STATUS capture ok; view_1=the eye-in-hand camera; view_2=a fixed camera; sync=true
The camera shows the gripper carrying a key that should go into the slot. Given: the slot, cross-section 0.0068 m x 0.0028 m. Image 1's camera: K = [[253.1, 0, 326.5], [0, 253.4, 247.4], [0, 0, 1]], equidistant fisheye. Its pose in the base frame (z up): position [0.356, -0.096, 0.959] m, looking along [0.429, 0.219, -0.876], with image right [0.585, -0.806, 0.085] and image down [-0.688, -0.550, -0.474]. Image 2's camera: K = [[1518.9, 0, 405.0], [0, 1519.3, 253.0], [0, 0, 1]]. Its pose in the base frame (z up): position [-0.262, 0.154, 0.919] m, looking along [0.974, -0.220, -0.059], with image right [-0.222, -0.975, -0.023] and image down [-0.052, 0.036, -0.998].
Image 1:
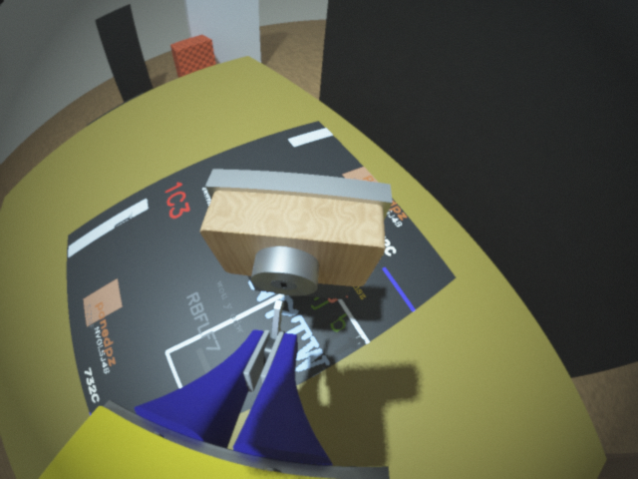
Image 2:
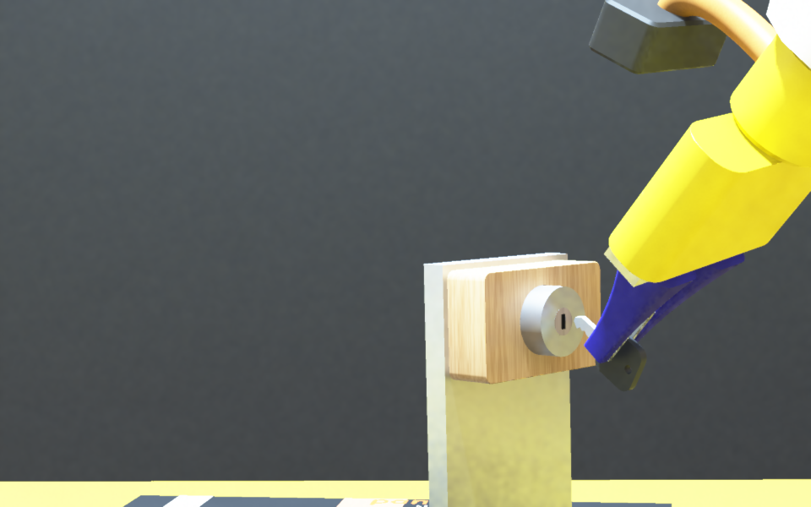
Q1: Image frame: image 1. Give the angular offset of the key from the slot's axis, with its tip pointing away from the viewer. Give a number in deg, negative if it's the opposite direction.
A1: -33
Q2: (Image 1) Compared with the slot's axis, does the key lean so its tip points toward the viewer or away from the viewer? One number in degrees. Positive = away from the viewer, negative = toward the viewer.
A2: -33
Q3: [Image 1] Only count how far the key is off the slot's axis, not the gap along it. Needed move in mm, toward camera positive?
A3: -1.9 mm
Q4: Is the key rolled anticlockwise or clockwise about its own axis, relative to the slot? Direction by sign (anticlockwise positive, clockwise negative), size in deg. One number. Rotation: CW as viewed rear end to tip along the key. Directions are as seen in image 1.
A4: +8
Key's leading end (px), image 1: x=279, y=300
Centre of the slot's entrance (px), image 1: x=283, y=285
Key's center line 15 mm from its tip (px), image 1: x=276, y=330
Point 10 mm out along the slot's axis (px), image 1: x=281, y=305
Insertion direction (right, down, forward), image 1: [0.06, -0.88, 0.48]
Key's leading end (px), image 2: x=576, y=318
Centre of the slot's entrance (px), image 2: x=563, y=321
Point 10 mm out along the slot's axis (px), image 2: x=581, y=322
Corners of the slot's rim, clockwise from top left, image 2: x=561, y=314, x=565, y=313, x=565, y=328, x=561, y=329
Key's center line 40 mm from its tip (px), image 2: x=636, y=374
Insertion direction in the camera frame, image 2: [-0.71, -0.02, 0.71]
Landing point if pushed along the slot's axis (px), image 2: x=562, y=317
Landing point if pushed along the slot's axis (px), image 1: x=281, y=283
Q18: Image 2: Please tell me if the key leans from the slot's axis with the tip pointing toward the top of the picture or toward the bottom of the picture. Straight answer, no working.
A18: Up
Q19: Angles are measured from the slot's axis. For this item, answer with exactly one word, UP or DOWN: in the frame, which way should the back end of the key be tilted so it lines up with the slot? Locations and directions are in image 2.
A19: UP
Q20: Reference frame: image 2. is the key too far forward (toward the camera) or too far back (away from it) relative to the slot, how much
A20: too far forward, 1.0 mm
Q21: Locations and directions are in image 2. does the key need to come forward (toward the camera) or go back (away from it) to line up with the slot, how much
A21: back, 1.0 mm
